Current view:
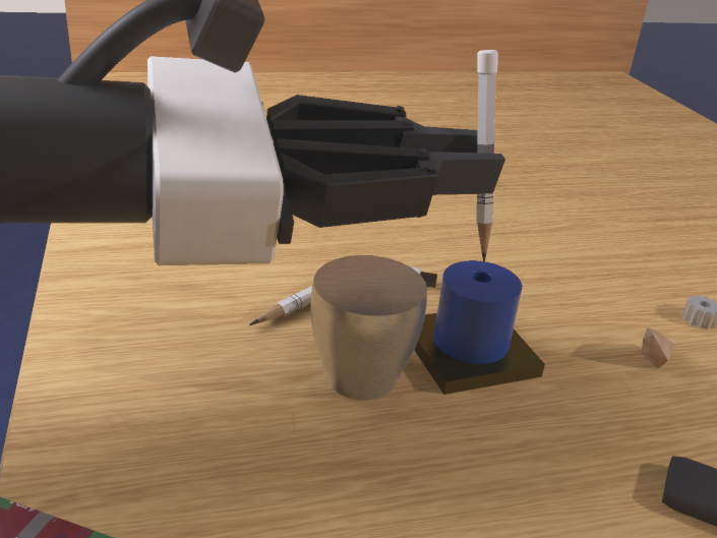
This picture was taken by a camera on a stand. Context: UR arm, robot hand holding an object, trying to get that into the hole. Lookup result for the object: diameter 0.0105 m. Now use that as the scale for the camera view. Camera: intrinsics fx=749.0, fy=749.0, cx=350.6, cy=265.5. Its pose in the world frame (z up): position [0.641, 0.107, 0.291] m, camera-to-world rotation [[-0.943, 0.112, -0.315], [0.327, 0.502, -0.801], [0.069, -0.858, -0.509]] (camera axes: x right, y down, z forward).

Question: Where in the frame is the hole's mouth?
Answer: [481, 276]
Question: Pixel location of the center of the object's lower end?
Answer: [484, 261]
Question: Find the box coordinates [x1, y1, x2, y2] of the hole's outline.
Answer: [471, 271, 491, 281]
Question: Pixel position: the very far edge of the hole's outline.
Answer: [482, 271]
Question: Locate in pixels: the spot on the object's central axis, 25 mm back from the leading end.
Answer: [484, 220]
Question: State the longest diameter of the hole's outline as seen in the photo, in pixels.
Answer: 20
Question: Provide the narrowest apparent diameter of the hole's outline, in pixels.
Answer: 10
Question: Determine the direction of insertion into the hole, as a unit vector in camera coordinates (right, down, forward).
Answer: [-0.07, 0.86, 0.51]
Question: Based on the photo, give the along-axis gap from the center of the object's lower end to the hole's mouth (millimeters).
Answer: 10.1
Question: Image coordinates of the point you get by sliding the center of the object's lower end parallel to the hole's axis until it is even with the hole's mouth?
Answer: [481, 276]
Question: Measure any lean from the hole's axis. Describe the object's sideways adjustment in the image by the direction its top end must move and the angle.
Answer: Right, 9°
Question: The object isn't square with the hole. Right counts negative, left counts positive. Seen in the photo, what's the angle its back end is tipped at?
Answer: 9°
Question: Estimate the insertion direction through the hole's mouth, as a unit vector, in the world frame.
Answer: [0.00, 0.00, -1.00]
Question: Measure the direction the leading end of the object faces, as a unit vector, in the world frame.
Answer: [-0.05, 0.20, -0.98]
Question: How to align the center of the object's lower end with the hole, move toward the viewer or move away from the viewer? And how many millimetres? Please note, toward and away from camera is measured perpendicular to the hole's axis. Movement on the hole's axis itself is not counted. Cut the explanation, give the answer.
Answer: 0.2 mm away
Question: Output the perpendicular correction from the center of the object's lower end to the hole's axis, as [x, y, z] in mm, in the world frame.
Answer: [-0.4, -0.1, 0.0]
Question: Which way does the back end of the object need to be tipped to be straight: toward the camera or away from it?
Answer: The back end needs to be tipped toward the camera.
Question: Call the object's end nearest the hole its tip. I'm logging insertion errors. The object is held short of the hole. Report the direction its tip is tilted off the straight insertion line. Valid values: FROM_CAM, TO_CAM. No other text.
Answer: TO_CAM
